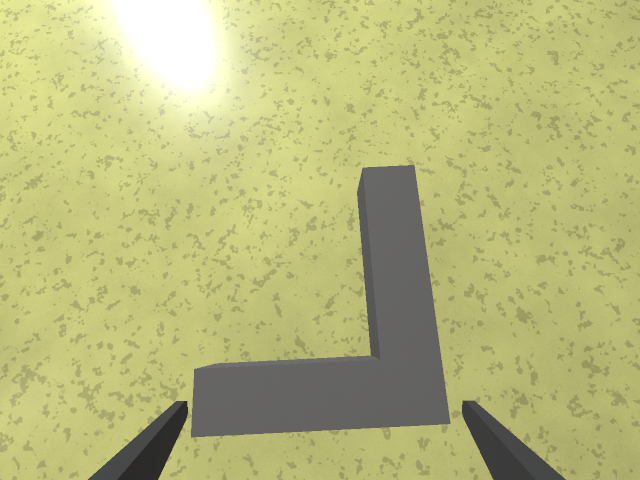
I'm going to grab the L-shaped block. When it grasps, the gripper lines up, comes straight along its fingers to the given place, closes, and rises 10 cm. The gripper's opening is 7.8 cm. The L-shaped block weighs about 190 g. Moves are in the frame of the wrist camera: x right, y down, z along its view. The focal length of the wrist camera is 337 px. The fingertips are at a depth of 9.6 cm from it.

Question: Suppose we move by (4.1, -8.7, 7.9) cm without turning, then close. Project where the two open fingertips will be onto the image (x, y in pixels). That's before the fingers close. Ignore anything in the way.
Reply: (326, 163) and (477, 161)

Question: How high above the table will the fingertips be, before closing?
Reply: 4.4 cm

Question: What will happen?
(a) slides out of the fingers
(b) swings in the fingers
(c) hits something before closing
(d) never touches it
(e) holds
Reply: d
